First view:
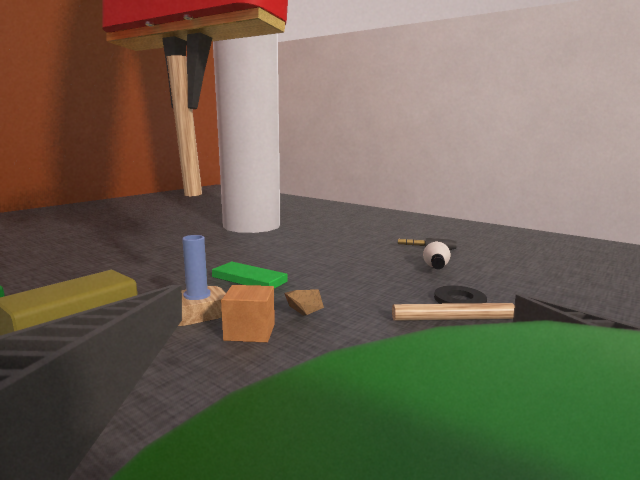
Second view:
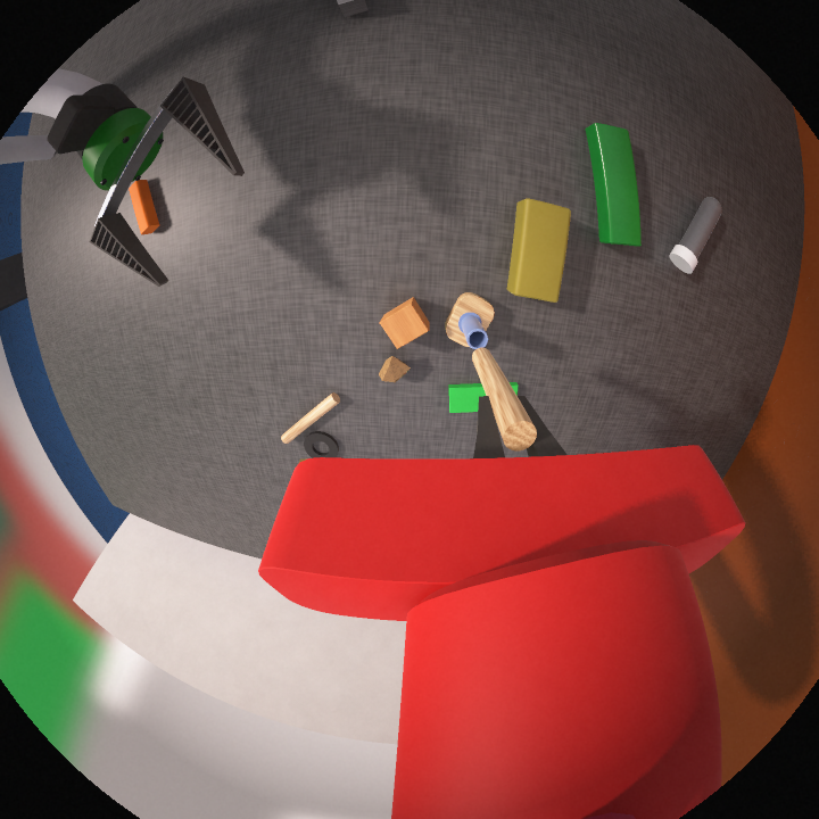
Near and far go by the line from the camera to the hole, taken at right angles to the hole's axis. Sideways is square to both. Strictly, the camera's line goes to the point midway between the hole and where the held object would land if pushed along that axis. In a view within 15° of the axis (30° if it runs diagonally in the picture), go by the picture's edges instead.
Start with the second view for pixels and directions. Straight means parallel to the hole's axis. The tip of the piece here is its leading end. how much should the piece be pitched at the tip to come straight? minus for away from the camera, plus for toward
+3.6°

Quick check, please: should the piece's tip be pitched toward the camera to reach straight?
Yes

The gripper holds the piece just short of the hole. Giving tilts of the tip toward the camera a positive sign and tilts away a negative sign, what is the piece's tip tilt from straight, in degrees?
-3.6°

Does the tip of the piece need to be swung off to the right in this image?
Yes.

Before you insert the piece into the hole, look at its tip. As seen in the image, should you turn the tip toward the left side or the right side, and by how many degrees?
The right side, 1.6 degrees

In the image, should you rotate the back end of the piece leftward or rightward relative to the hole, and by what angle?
Leftward, 1.6°

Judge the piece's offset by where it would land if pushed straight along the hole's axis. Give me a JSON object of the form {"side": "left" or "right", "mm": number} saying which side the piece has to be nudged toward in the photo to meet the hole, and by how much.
{"side": "right", "mm": 2}
